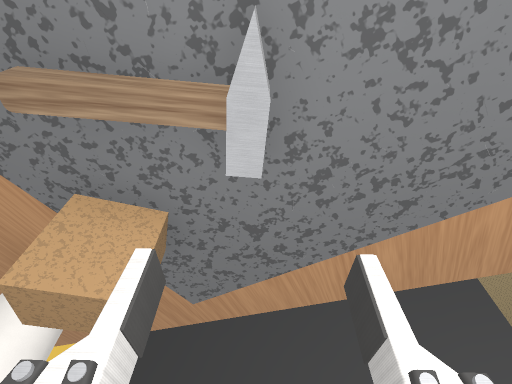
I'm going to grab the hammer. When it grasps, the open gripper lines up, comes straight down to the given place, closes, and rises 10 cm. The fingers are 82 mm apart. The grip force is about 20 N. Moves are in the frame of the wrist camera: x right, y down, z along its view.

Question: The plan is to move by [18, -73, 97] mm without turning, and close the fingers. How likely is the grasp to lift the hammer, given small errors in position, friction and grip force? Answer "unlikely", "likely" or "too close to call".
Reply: too close to call
